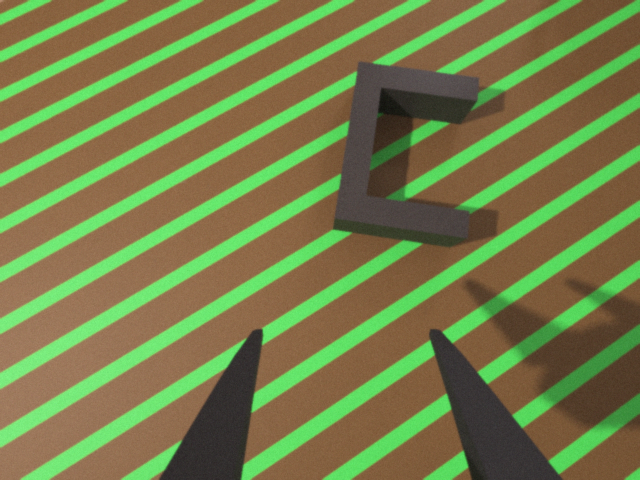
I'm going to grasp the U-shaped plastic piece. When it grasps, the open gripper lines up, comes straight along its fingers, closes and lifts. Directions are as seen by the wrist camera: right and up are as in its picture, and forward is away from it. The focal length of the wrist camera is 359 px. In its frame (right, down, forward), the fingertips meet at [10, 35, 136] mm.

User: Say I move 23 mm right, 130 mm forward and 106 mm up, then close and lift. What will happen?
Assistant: It's held firmly, and lifts cleanly.

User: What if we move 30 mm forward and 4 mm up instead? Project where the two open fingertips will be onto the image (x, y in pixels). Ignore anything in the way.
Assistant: [273, 306] and [409, 305]

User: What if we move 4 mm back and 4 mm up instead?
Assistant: [261, 324] and [432, 324]

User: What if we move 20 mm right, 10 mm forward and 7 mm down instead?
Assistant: [316, 343] and [471, 343]

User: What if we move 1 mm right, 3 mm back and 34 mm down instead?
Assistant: [263, 426] and [433, 425]

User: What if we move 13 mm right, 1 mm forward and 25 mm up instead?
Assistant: [298, 265] and [463, 265]

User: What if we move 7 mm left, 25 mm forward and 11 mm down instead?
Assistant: [255, 342] and [396, 342]
